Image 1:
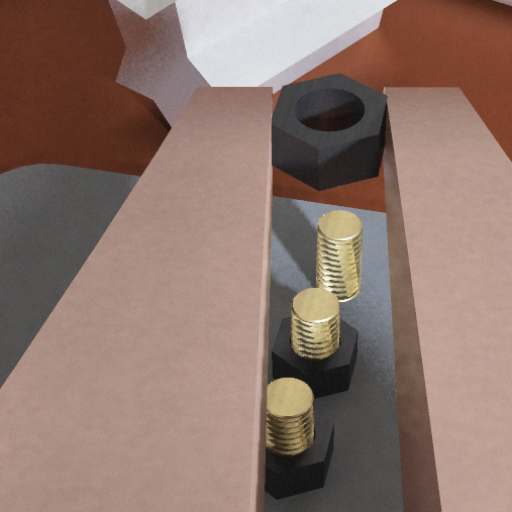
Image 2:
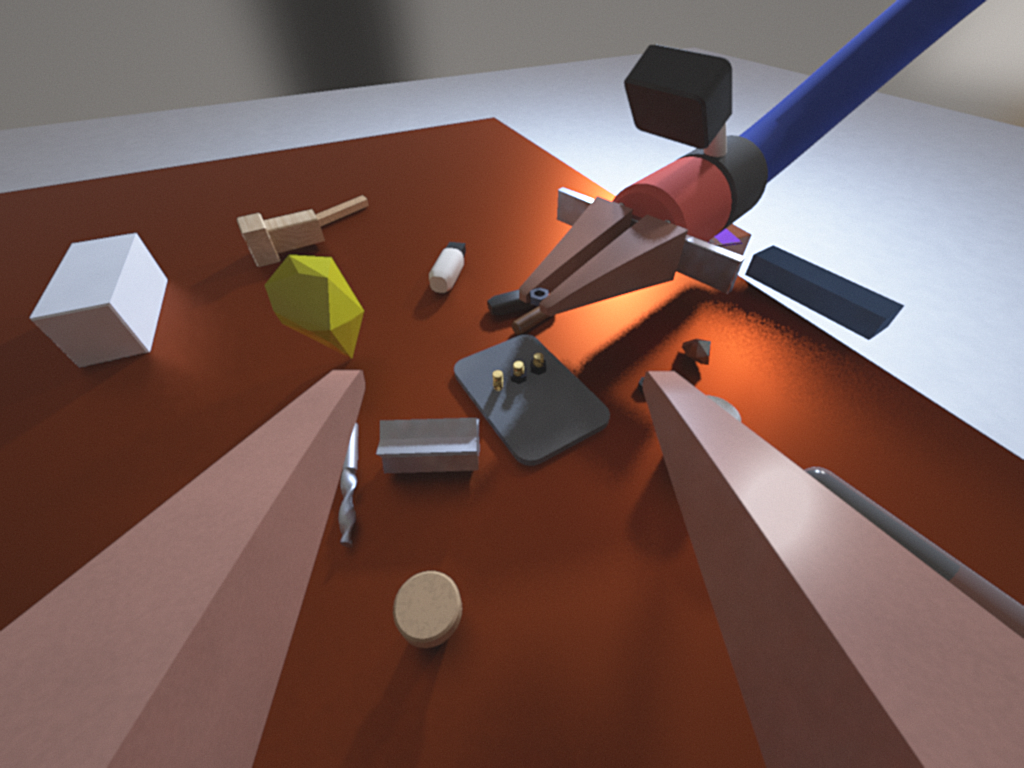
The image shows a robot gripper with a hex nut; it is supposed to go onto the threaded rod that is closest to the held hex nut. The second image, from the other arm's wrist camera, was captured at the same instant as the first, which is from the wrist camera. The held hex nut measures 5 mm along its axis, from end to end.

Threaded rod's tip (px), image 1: (287, 396)
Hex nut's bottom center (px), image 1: (330, 153)
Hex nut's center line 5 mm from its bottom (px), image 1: (329, 110)
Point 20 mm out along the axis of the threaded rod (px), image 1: (286, 265)
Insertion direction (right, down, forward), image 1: [-0.02, 0.79, 0.61]
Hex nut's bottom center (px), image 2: (538, 301)
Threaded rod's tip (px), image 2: (538, 355)
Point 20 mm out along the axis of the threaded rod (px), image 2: (540, 330)
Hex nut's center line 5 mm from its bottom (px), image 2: (539, 293)
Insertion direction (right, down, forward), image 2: [0.01, 0.69, 0.72]
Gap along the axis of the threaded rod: 36.6 mm
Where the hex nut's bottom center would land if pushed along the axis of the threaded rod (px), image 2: (536, 350)
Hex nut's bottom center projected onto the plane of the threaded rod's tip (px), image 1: (325, 414)
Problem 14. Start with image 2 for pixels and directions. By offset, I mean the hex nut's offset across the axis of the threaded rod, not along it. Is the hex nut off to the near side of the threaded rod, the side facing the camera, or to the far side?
far
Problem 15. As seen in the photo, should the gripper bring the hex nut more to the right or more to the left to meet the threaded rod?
It should bring it more to the right.
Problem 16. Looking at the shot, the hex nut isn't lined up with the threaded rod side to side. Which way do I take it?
Right
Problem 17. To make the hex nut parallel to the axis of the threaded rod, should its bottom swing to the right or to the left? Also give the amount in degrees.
1° right
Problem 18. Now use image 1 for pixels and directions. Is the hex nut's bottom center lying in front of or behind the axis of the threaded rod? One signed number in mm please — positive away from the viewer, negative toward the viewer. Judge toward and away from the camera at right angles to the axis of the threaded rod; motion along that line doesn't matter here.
-2.6
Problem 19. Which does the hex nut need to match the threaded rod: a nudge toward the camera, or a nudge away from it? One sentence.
It needs a nudge away from the camera.
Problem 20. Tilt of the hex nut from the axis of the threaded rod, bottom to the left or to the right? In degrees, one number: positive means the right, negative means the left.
+1
